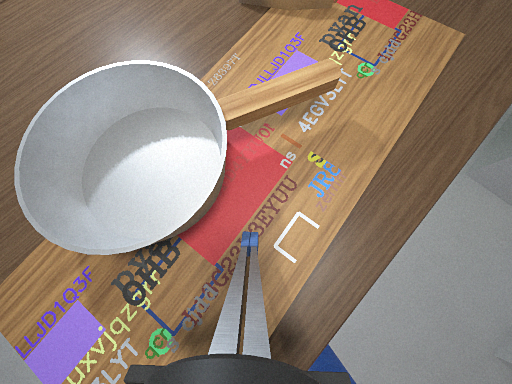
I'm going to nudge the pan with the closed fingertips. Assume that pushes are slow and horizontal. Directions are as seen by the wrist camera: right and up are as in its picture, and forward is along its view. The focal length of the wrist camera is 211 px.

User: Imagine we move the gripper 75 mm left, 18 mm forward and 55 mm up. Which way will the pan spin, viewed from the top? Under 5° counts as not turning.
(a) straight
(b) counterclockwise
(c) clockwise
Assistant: a

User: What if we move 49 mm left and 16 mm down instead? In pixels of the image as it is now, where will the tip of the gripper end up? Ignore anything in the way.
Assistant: (191, 256)

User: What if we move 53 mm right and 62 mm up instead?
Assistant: (314, 161)

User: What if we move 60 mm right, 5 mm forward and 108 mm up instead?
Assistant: (320, 109)
